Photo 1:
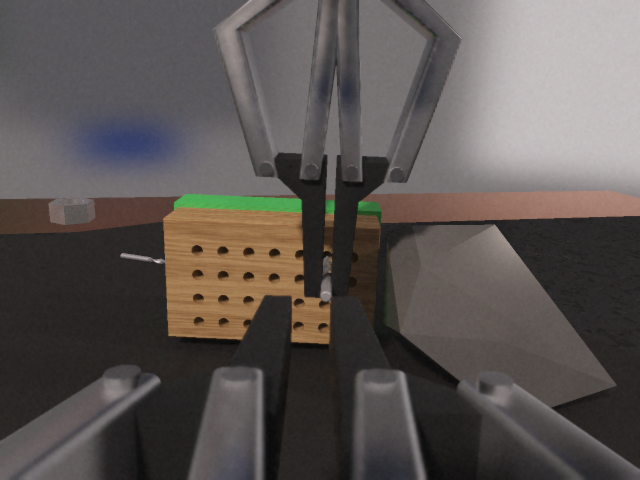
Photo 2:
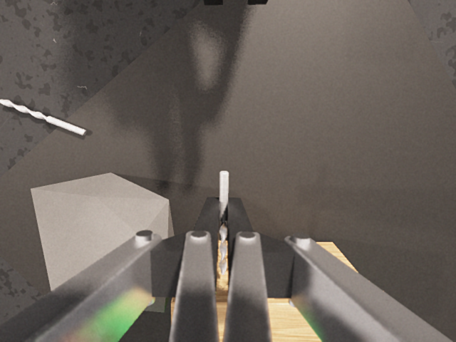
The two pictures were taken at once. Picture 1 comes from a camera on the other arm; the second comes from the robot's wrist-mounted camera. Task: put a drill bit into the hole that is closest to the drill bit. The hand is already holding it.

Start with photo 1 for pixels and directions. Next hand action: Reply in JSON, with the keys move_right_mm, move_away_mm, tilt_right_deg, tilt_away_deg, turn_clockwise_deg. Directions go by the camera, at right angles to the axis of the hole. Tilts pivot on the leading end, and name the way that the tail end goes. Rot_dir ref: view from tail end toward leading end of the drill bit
{"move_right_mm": -0.5, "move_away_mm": 0.2, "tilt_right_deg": 0, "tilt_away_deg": 4, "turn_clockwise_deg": 0}
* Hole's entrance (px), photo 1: (326, 256)
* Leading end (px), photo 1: (327, 260)
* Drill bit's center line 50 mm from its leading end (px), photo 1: (325, 296)
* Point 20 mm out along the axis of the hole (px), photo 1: (325, 271)
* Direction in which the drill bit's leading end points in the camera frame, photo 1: [0.03, -0.21, 0.98]
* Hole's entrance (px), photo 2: (223, 282)
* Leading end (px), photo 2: (222, 272)
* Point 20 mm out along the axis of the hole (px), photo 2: (224, 245)
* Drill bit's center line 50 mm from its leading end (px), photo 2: (224, 174)
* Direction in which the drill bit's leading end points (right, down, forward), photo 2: [-0.02, 0.96, 0.28]
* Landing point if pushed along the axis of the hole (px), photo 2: (222, 282)
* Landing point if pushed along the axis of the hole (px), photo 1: (327, 256)
